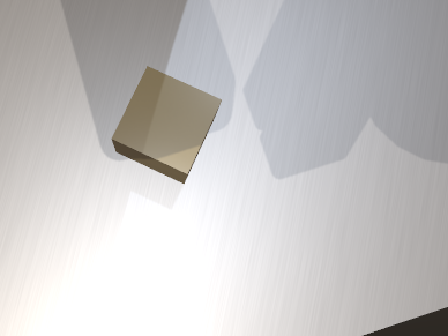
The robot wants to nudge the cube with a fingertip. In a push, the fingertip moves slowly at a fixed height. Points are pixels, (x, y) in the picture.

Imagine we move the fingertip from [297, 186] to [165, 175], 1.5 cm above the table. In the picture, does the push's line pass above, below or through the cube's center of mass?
Below it

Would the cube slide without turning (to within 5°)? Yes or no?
No
